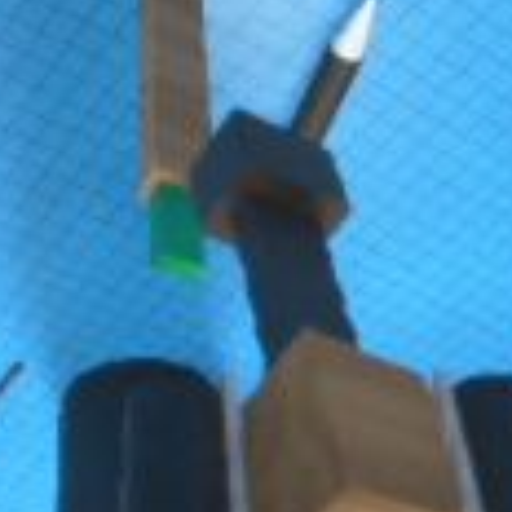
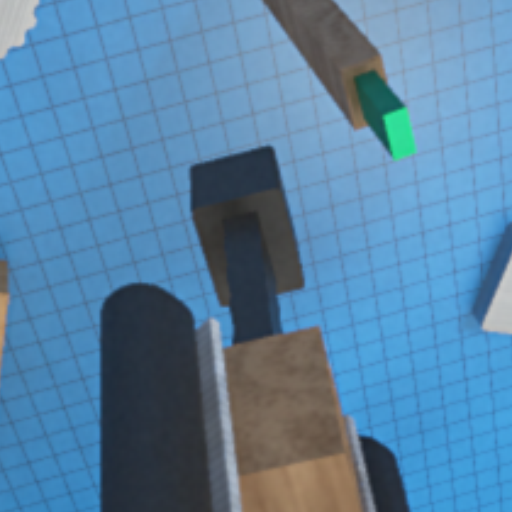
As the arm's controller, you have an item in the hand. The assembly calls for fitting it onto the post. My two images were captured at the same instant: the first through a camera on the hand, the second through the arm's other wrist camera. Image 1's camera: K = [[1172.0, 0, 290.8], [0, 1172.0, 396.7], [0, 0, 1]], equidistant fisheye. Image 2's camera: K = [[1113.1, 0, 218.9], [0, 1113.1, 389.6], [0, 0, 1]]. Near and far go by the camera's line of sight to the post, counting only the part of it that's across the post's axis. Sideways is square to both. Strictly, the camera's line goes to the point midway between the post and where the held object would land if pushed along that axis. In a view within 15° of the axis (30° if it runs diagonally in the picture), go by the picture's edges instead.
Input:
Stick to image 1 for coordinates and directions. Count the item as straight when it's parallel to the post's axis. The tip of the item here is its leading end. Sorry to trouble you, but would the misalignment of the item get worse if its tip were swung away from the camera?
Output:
Yes
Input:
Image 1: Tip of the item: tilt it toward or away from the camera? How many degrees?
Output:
Toward, 7°
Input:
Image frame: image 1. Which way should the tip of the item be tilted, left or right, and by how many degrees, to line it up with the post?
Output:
Right, 5 degrees
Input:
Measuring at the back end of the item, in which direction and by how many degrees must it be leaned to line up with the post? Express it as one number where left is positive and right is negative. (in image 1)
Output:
+5°
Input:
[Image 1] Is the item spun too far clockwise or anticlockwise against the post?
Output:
clockwise
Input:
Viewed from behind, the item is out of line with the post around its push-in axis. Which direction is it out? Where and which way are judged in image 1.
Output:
Clockwise
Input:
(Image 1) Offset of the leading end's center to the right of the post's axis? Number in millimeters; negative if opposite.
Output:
17
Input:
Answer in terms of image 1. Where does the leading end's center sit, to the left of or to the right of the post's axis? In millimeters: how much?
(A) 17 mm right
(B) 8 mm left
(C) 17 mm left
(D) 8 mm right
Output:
A
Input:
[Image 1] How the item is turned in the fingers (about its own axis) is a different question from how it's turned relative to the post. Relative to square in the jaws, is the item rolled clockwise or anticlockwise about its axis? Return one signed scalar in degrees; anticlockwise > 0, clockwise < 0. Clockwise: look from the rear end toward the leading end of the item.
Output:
-31
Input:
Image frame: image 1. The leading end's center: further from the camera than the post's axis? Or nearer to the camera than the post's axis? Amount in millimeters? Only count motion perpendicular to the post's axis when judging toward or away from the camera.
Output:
nearer, 28 mm
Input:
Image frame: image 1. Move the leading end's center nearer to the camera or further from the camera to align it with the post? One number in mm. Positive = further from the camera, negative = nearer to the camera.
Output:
28
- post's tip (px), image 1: [178, 267]
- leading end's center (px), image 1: [260, 162]
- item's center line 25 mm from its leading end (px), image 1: [283, 248]
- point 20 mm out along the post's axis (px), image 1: [181, 345]
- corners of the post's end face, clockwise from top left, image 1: [162, 252], [205, 268], [194, 282], [151, 267]
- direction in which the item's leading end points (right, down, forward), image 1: [-0.17, -0.71, 0.68]
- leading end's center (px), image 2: [244, 203]
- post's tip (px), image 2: [400, 134]
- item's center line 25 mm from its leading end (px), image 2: [252, 272]
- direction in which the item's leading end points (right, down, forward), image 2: [-0.04, -0.61, 0.79]
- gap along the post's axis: 2 mm
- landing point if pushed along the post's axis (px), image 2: [242, 199]
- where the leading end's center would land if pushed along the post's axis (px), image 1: [259, 155]
